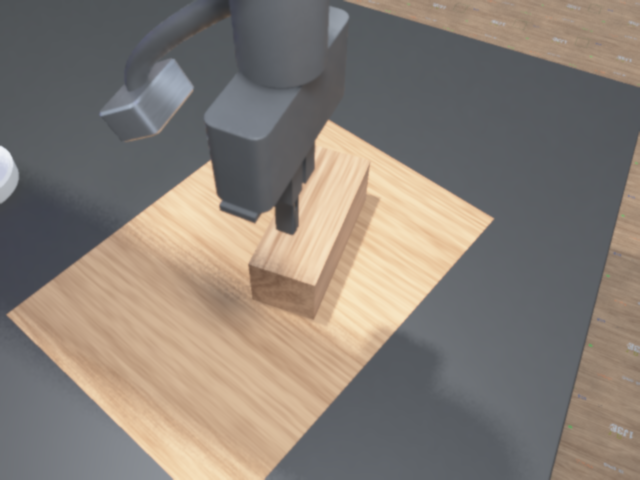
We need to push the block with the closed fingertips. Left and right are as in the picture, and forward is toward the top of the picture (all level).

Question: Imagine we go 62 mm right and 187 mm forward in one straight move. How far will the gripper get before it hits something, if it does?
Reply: All the way
